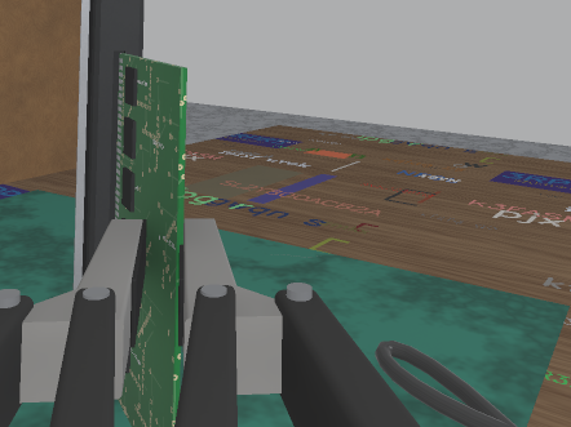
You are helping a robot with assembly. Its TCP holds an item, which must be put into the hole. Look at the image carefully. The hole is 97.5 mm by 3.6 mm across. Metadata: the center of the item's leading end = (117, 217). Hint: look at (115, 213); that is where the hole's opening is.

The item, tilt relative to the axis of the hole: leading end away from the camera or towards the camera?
towards
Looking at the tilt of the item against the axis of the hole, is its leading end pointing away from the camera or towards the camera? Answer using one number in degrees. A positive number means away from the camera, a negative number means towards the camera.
-4
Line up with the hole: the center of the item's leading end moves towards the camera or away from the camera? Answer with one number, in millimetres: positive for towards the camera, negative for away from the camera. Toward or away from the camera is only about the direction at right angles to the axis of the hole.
-0.7
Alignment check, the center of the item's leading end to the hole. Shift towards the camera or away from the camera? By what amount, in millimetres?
0.7 mm away
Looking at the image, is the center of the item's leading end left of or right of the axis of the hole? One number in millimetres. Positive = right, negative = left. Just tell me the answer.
0.3
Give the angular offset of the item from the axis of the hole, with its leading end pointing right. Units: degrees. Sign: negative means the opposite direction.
-11
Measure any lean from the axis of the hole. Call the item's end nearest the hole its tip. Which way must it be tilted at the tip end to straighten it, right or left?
right
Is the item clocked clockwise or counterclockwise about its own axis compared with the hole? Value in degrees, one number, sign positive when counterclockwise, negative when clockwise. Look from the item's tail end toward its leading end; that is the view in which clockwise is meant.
0
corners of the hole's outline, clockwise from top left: (113, 52), (125, 52), (117, 376), (105, 377)
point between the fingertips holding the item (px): (162, 244)
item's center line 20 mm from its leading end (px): (137, 238)
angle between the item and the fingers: 21°
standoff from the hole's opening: 7.0 mm
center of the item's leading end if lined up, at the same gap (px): (117, 219)
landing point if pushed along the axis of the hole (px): (115, 210)
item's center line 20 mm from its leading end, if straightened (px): (123, 239)
